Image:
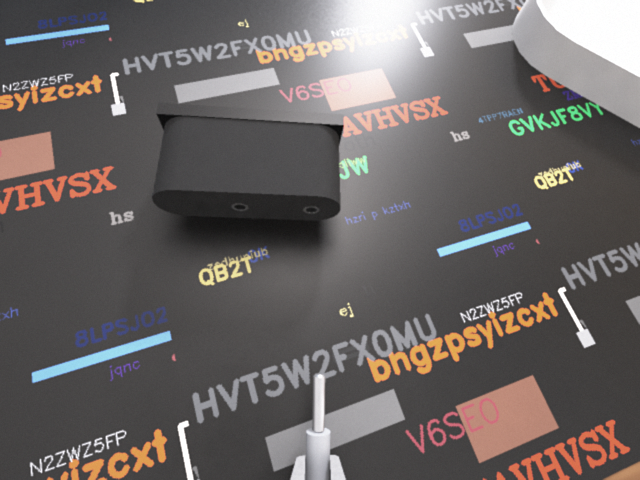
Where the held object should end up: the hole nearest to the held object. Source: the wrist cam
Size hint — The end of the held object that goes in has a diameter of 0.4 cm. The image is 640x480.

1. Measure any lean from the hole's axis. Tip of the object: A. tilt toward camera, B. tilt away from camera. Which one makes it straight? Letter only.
B
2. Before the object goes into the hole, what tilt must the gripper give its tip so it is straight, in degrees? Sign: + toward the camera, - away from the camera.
-15°
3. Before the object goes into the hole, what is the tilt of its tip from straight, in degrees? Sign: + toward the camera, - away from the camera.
+15°
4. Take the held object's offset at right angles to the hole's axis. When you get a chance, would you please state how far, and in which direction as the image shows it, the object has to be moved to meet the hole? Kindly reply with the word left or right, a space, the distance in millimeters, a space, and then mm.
left 3 mm
